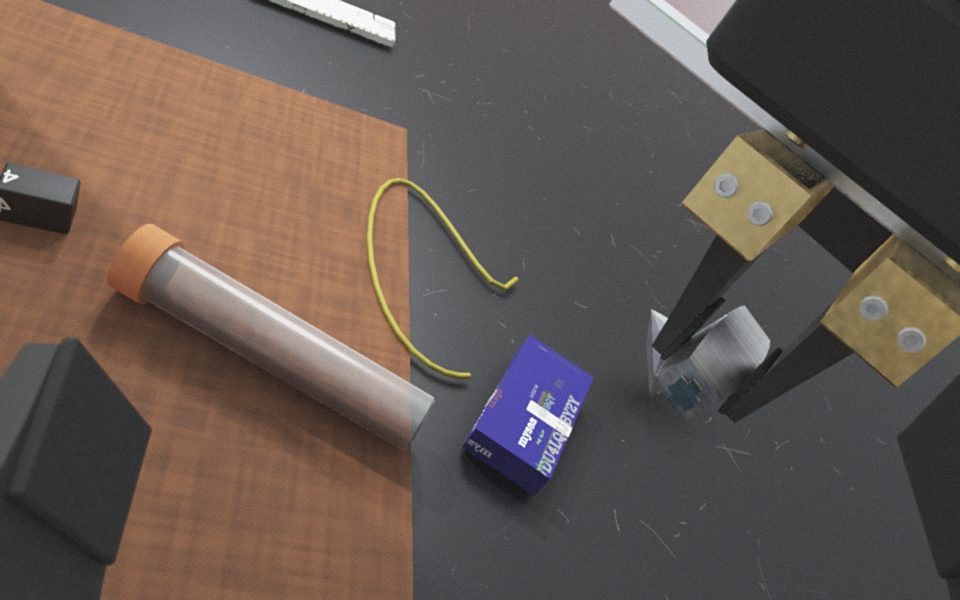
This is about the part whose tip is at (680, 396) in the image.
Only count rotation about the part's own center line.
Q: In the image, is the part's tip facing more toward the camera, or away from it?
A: Toward
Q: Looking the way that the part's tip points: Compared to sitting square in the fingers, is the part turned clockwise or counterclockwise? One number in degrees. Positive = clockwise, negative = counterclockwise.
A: -13
